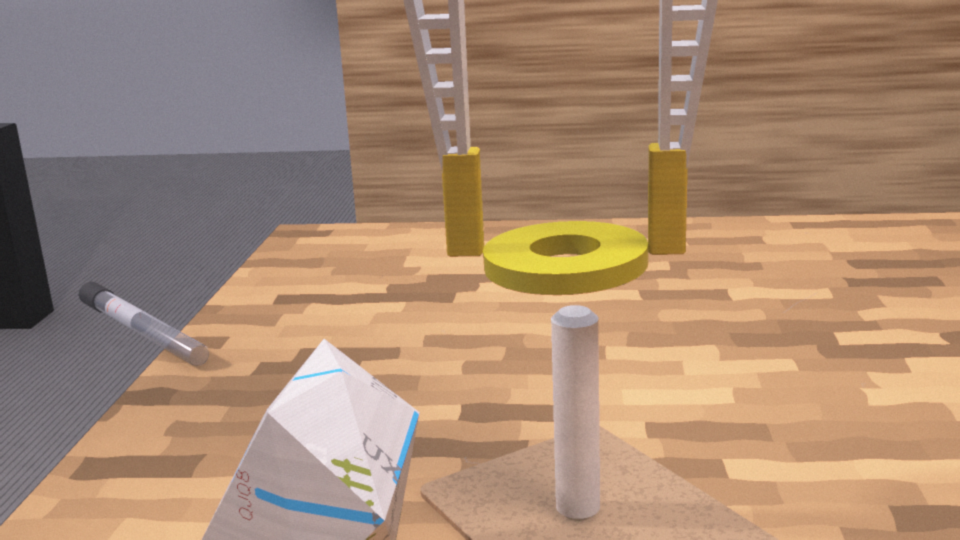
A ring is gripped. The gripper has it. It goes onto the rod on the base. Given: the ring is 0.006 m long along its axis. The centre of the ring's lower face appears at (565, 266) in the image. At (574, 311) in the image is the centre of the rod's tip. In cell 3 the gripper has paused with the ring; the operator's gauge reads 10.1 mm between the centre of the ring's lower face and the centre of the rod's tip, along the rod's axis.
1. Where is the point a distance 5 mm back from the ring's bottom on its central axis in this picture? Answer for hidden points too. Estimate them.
(564, 247)
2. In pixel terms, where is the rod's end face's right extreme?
(590, 310)
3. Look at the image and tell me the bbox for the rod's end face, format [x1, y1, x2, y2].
[558, 305, 590, 317]
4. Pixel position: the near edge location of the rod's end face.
(574, 317)
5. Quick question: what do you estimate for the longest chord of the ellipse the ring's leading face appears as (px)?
163 px
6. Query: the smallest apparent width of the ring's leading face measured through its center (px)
55 px
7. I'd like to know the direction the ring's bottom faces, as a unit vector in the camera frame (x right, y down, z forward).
[0.07, 0.94, 0.33]
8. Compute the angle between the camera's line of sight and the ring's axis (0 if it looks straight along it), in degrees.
70°
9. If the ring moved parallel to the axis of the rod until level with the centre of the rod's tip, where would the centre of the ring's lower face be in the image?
(566, 302)
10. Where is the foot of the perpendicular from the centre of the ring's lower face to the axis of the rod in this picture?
(573, 273)
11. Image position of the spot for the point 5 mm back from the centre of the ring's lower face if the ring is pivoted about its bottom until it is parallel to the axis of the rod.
(565, 247)
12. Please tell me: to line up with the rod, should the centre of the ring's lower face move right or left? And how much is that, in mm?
right, 2.0 mm
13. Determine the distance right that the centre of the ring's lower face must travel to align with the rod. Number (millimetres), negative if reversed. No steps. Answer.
2.0
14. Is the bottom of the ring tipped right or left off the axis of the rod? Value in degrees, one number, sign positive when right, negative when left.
2
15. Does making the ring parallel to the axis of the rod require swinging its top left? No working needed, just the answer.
no
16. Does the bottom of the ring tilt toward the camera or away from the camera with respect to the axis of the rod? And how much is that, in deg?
0°
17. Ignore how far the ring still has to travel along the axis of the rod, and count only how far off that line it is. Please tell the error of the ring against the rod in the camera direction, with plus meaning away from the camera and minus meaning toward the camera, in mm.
+5.7 mm
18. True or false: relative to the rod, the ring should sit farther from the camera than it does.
False
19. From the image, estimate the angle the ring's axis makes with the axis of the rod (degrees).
2°
